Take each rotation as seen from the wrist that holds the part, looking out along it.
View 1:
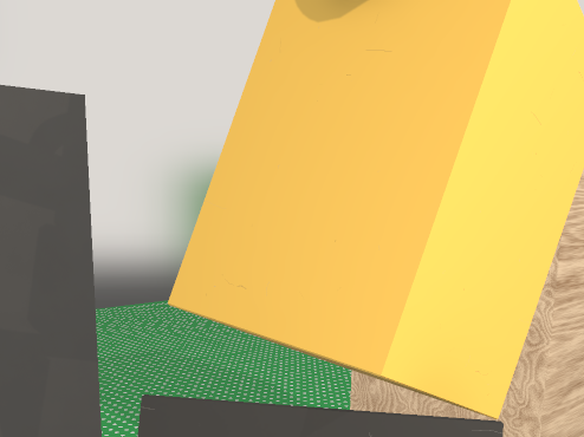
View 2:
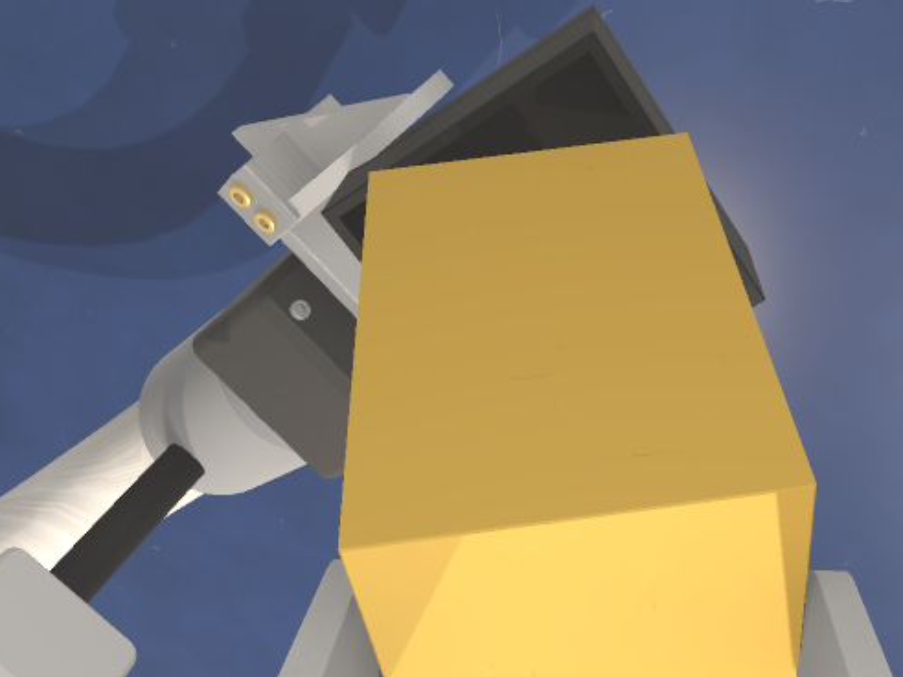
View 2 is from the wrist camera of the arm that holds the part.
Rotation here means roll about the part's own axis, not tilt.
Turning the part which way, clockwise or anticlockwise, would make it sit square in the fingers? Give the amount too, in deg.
5° clockwise
